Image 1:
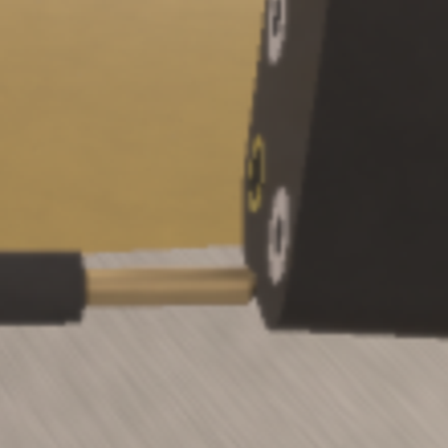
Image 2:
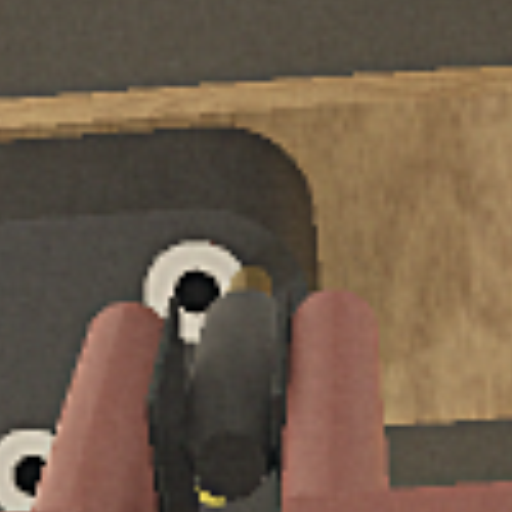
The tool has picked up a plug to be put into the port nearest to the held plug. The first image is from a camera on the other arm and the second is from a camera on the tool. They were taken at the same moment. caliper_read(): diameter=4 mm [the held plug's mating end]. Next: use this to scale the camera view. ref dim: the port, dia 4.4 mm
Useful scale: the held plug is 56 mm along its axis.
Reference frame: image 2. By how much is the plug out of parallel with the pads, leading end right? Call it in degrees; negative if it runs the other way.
-1
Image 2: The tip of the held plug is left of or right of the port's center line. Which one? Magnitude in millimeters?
Right, 4.9 mm
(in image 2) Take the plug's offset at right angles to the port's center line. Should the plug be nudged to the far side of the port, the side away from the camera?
Yes
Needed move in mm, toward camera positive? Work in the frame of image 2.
-2.2 mm
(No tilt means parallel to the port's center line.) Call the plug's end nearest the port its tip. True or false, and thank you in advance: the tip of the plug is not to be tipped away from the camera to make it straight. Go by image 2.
True
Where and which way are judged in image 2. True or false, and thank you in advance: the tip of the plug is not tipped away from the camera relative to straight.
False
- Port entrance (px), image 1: (278, 236)
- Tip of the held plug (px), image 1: (252, 286)
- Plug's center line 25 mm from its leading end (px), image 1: (11, 288)
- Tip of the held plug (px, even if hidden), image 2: (251, 285)
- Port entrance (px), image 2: (197, 291)
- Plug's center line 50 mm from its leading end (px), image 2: (233, 441)
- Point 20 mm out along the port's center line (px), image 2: (182, 365)
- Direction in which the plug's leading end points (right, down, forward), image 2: [-0.07, -0.25, 0.97]
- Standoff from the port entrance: 2.2 mm
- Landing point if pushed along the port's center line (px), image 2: (252, 278)
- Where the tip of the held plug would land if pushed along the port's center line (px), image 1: (273, 287)
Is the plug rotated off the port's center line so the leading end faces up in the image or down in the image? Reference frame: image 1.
Up
